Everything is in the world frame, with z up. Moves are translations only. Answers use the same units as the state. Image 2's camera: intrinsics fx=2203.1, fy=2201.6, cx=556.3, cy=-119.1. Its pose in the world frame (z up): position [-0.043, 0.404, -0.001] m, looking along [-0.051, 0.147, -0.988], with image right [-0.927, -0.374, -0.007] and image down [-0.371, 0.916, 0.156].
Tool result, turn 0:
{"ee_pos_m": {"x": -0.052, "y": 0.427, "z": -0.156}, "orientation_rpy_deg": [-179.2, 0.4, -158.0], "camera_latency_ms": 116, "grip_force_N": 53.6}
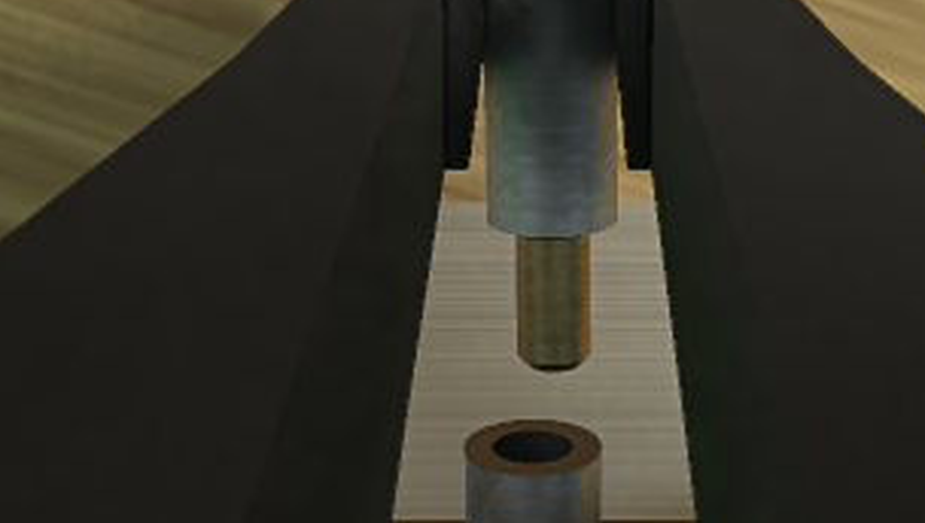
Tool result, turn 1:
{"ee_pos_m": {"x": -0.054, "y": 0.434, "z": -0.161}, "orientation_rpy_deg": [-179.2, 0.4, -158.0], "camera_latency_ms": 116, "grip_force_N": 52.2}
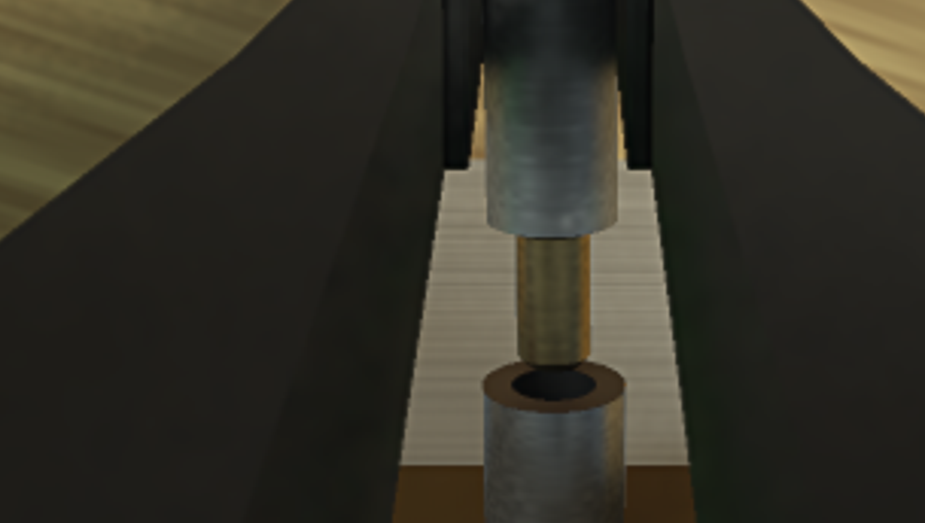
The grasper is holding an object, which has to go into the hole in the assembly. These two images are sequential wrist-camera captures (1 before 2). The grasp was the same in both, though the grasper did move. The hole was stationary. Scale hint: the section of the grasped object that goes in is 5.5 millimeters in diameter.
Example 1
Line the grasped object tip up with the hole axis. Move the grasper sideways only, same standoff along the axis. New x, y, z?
{"x": -0.054, "y": 0.434, "z": -0.157}
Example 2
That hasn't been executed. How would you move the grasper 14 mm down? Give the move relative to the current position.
{"x": 0.000, "y": 0.000, "z": -0.014}
